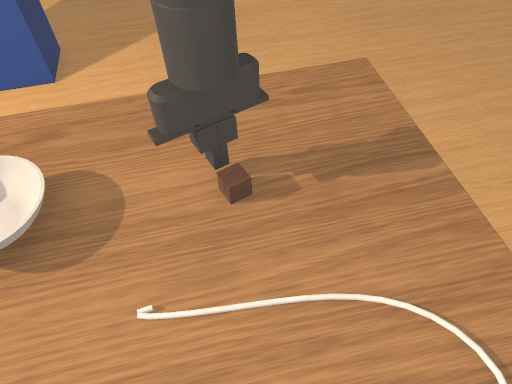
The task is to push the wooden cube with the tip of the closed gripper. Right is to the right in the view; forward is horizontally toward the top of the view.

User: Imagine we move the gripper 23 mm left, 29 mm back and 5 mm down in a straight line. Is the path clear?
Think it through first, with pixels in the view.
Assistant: Path of the gripper's tip: (217, 160) to (191, 187)
Height above the table: 13 mm to 9 mm
Nothing is in the way.
Answer: Yes
